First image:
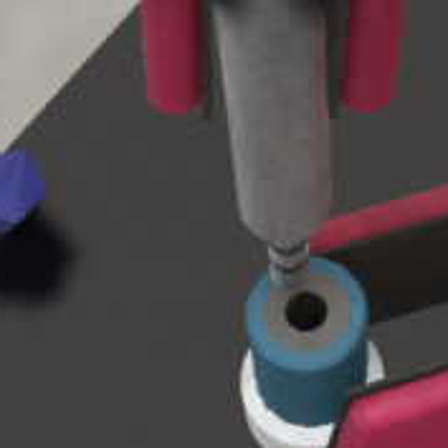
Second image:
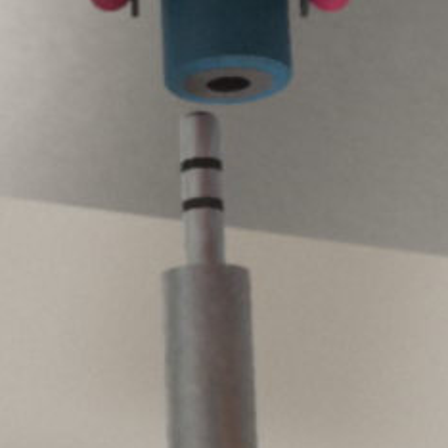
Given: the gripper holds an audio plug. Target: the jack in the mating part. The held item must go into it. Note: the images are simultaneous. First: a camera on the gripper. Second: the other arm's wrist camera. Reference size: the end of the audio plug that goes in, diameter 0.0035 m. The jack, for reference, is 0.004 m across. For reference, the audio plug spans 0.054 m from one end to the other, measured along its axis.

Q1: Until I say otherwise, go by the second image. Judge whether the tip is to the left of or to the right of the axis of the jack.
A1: left
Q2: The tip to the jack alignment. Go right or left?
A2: right
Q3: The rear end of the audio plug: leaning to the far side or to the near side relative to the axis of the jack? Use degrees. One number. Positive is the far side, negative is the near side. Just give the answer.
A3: -1
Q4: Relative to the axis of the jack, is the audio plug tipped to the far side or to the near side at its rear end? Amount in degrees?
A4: near side, 1°
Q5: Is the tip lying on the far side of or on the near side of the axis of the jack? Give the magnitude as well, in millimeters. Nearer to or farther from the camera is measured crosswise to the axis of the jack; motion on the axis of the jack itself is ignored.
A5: 0 mm
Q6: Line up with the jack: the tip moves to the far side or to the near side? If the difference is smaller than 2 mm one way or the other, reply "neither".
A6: neither
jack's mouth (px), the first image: (306, 311)
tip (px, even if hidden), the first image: (290, 276)
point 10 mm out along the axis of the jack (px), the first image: (301, 263)
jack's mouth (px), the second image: (228, 83)
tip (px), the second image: (199, 116)
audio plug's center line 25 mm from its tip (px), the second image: (210, 400)
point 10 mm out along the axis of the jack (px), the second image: (233, 196)
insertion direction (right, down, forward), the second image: [-0.04, -0.99, 0.09]
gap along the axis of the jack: 3 mm
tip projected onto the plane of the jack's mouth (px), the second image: (198, 86)
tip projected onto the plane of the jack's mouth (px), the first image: (291, 288)
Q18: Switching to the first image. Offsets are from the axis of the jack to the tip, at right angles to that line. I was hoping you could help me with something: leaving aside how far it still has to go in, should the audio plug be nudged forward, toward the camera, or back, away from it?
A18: forward
